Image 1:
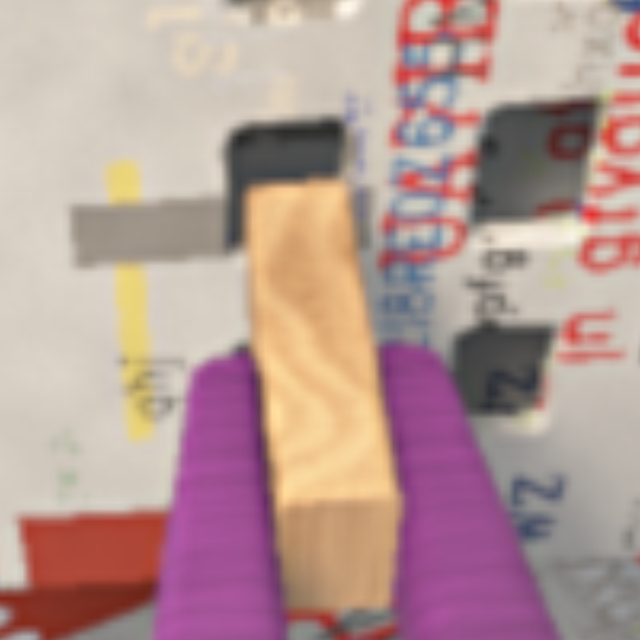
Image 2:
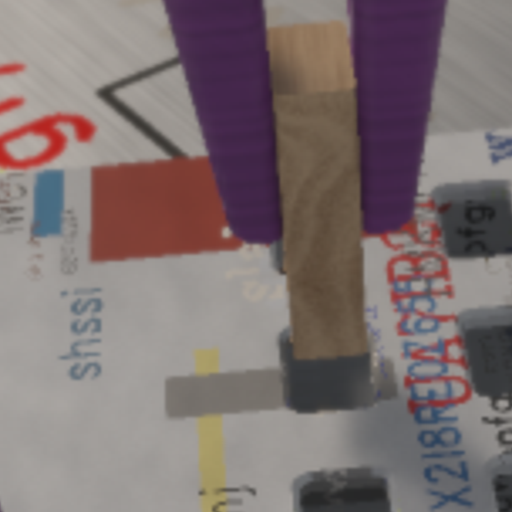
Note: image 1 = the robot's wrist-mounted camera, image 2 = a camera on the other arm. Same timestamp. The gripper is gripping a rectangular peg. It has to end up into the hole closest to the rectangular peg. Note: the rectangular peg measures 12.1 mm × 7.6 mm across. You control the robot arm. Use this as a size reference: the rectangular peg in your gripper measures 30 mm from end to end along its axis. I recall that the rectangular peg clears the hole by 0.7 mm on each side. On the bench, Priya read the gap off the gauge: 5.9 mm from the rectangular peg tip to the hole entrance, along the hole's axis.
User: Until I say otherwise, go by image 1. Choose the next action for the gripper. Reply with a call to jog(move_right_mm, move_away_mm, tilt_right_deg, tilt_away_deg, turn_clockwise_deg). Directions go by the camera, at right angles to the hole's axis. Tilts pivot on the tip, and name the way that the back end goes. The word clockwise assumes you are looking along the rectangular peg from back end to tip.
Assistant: jog(0.0, 0.0, 0, 0, 0)

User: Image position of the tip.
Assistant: [295, 245]

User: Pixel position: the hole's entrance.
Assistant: [288, 194]

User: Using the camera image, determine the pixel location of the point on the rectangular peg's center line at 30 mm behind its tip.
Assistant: [336, 554]

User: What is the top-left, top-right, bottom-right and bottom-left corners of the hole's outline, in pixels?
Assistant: [231, 131], [349, 122], [341, 253], [232, 261]

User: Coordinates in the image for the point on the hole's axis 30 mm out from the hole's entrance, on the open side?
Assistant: [327, 485]

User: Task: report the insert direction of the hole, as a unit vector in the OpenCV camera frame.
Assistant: [0.02, -0.78, 0.63]

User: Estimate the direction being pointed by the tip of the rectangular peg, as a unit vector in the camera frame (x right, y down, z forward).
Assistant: [0.02, -0.78, 0.63]

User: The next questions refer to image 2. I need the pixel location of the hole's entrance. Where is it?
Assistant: [329, 365]

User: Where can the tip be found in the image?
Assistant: [326, 320]

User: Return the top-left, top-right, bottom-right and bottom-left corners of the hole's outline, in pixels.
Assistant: [283, 329], [365, 321], [377, 402], [291, 410]

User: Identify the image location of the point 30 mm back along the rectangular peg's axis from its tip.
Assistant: [309, 58]

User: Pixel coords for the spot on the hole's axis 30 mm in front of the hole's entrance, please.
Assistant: [313, 115]

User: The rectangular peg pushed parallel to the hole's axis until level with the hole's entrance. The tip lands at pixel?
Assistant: [329, 365]

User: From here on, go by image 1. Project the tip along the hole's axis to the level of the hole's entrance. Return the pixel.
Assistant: [288, 194]
